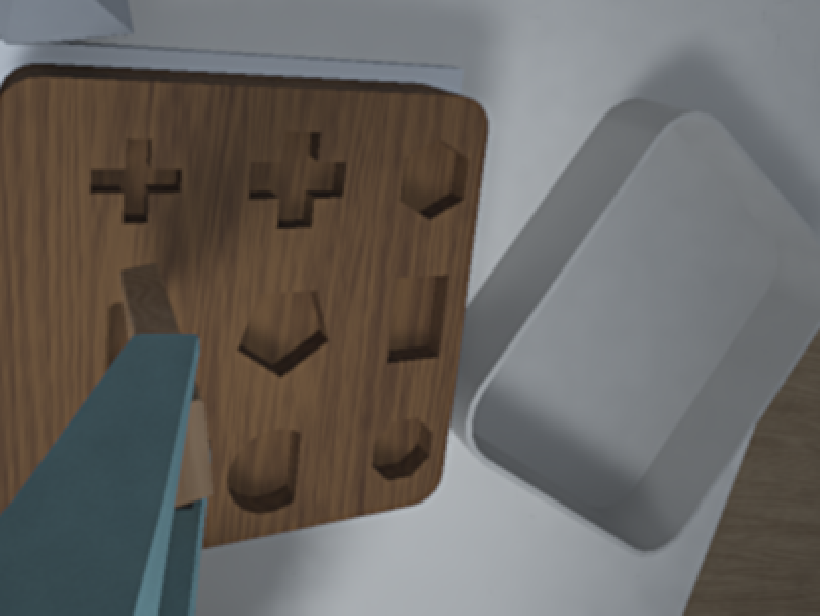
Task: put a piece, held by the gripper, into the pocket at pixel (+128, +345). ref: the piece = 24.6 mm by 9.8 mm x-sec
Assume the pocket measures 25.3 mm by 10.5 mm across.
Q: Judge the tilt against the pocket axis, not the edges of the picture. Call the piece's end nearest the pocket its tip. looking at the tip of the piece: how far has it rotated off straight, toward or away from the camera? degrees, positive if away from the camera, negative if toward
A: -7.5°
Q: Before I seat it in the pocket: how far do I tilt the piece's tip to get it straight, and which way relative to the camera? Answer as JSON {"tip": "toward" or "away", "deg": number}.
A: {"tip": "away", "deg": 7.5}
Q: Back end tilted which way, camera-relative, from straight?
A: Away from the camera.
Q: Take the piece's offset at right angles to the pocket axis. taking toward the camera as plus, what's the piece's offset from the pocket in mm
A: +18.5 mm
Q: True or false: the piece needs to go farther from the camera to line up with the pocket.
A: True
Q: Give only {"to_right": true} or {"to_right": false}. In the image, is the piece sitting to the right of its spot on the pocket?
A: {"to_right": true}
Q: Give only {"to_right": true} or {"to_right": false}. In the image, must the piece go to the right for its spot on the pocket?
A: {"to_right": false}
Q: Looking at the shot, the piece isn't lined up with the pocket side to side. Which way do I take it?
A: Left
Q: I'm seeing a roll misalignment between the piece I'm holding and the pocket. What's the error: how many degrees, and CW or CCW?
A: 9.9° CCW
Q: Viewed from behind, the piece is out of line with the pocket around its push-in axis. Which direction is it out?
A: Counterclockwise
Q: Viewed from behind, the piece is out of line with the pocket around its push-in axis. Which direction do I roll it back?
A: Clockwise
